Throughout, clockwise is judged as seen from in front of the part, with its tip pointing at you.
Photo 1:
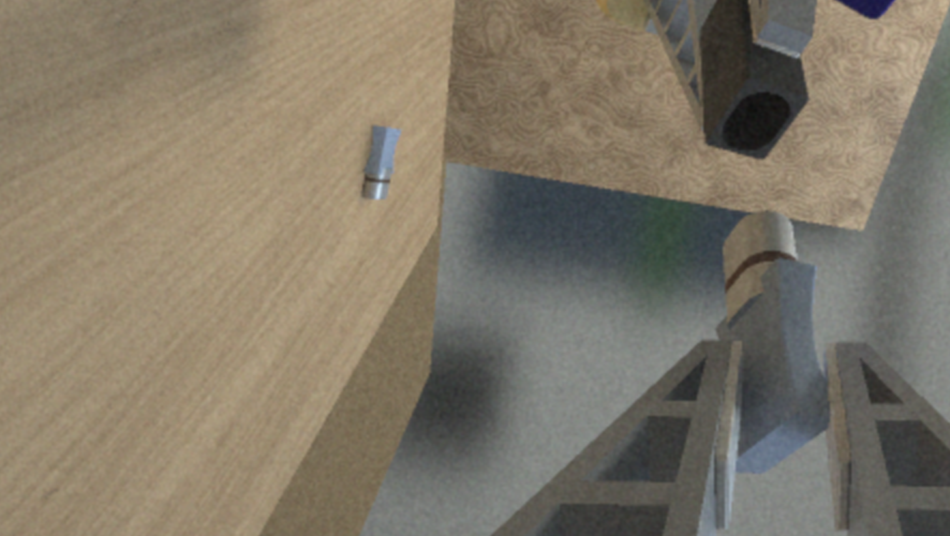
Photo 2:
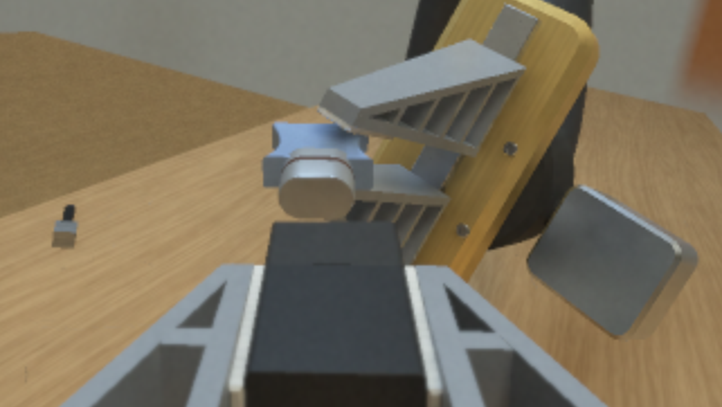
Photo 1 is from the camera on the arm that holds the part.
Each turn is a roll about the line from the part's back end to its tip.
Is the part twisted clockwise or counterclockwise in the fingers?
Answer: counterclockwise
